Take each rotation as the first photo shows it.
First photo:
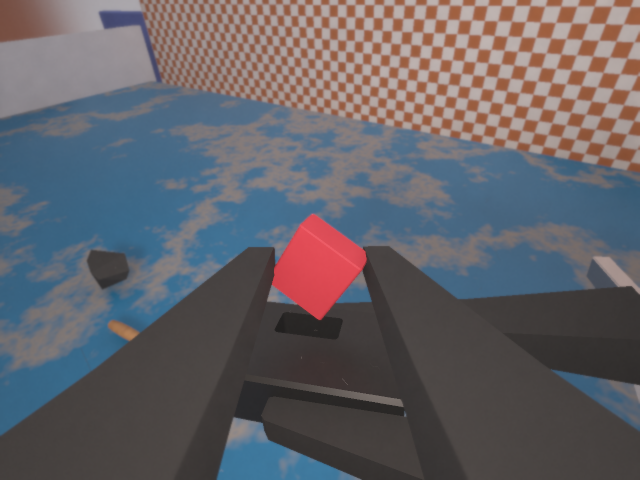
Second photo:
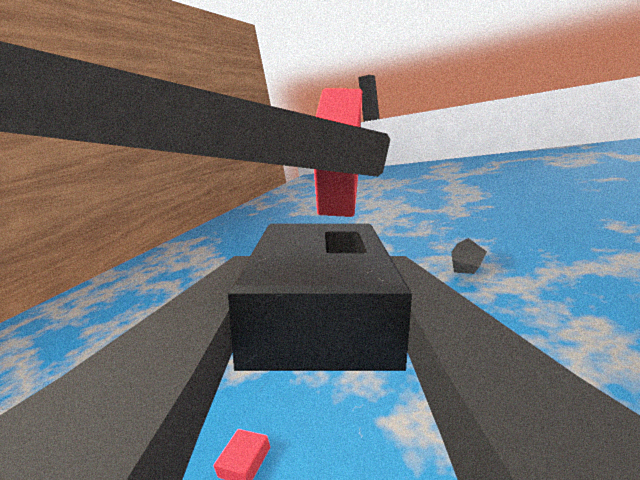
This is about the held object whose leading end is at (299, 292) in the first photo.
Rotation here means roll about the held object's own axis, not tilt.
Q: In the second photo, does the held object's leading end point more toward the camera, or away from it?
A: away
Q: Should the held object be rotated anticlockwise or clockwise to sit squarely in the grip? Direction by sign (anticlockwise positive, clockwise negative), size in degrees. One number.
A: 24.5
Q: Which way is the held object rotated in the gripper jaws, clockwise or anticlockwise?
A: clockwise
